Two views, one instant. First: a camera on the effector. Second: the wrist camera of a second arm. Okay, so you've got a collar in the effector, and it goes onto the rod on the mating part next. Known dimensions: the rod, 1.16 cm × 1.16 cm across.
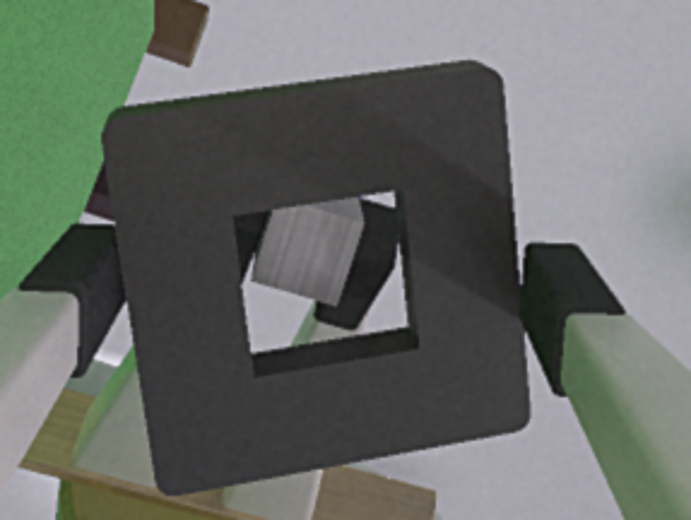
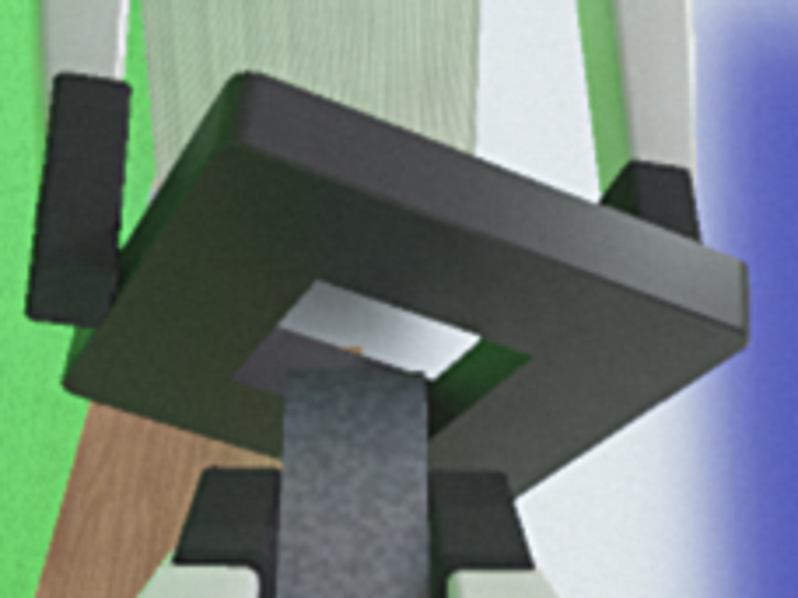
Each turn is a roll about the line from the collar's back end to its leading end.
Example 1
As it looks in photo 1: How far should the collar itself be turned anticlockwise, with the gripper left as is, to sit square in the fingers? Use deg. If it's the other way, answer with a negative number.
-9

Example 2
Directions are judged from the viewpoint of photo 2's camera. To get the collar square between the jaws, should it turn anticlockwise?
yes
